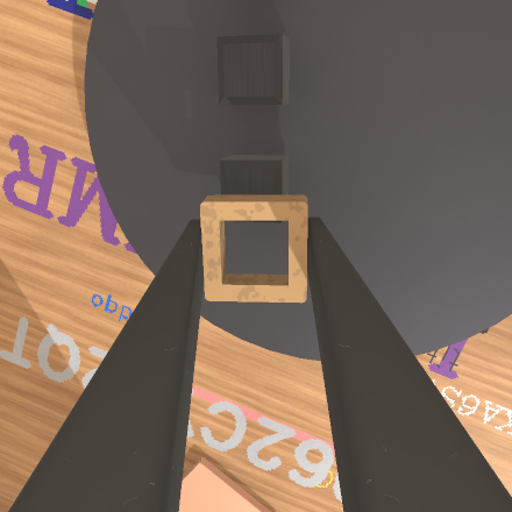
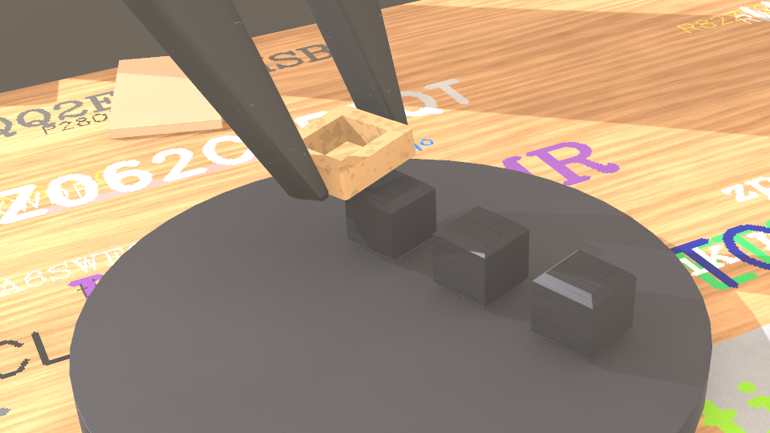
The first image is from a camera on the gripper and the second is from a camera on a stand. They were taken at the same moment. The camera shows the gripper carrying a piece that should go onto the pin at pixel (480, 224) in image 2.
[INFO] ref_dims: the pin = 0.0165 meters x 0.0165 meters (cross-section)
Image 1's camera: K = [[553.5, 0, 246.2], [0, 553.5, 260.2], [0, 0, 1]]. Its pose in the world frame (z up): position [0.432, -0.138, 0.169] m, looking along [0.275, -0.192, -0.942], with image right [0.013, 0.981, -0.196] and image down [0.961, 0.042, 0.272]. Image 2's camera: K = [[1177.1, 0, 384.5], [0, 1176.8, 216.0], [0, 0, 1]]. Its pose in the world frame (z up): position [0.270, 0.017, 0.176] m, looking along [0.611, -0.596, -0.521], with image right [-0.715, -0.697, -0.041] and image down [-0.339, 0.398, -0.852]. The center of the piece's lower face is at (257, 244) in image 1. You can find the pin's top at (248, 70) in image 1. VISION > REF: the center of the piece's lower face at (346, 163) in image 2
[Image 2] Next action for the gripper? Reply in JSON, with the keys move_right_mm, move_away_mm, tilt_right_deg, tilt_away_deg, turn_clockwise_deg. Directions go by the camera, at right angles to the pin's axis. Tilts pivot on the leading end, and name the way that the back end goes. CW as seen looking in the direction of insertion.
{"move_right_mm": 32.8, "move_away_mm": -28.8, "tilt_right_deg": 6, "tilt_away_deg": 1, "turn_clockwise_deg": 0}
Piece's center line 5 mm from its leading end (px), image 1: (255, 249)
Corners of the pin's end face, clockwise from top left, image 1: (223, 44), (273, 42), (273, 96), (224, 96)
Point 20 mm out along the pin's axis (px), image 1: (230, 65)
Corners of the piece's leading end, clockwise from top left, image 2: (275, 173), (347, 129), (418, 154), (346, 202)
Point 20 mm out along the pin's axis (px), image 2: (480, 150)
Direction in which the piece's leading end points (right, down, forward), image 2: [0.15, 0.83, 0.54]
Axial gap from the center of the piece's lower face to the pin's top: 2.0 mm
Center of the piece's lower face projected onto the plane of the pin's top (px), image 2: (347, 170)
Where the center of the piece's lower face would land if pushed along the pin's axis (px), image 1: (258, 242)

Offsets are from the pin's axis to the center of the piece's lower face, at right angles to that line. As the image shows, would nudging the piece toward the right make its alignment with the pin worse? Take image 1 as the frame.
Yes
